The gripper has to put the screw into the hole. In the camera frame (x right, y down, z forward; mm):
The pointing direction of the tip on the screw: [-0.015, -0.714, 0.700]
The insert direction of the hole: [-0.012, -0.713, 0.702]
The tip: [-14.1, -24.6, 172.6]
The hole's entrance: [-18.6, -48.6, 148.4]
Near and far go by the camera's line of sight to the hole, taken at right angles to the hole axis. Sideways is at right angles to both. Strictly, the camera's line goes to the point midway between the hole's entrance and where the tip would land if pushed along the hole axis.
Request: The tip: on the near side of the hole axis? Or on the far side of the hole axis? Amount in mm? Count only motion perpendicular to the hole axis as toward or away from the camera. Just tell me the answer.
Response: Far side, 33.0 mm

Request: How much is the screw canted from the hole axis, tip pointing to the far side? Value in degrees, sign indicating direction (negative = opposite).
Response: -0.1

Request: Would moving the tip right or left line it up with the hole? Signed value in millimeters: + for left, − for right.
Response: 10.1
